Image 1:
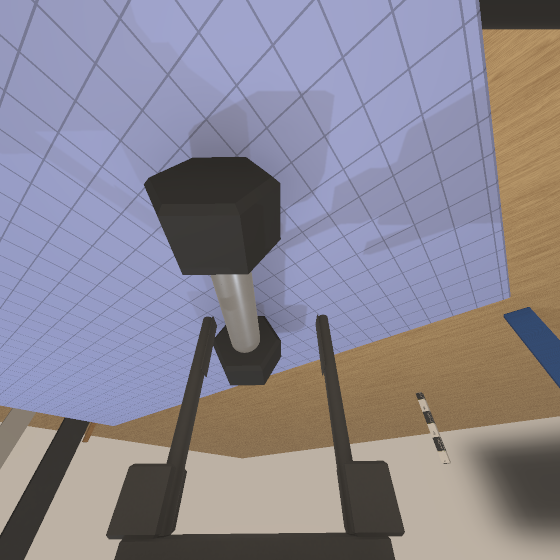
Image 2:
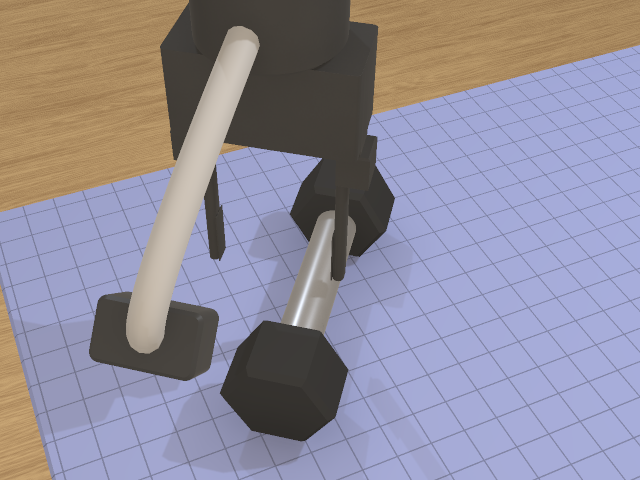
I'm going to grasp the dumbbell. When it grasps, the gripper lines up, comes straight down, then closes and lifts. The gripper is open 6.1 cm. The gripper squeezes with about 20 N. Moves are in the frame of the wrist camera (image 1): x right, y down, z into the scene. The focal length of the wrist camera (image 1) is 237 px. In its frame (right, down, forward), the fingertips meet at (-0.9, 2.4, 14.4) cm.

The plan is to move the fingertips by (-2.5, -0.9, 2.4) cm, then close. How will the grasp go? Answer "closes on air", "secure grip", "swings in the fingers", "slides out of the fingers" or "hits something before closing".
secure grip

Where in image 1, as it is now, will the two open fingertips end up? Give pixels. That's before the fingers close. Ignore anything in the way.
(189, 302) and (275, 301)

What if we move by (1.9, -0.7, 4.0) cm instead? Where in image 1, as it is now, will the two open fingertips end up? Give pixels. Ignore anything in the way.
(253, 302) and (332, 301)

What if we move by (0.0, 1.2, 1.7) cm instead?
(222, 334) and (312, 332)
